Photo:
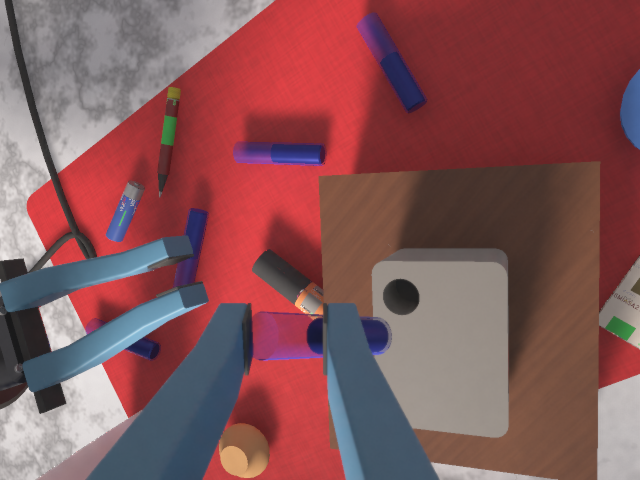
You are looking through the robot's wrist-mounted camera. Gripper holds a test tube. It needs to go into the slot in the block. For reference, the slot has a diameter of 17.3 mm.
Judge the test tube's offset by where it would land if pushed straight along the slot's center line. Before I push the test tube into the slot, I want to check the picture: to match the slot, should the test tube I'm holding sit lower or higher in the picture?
higher

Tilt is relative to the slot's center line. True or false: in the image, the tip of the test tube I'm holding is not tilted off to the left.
True

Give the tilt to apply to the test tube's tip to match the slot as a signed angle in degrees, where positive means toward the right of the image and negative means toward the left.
-21°

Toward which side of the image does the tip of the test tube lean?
Right

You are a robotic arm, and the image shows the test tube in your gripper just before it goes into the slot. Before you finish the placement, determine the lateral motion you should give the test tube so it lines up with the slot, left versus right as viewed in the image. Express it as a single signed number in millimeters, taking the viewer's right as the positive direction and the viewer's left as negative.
+3.7 mm

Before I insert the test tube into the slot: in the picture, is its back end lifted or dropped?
Lifted

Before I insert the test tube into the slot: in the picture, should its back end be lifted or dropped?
Dropped
